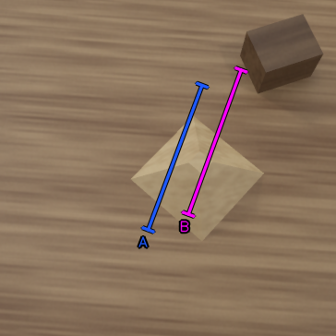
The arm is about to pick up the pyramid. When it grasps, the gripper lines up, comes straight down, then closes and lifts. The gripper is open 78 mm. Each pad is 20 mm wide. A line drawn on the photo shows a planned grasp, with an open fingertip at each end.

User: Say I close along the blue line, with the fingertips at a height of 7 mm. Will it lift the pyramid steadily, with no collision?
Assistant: No.
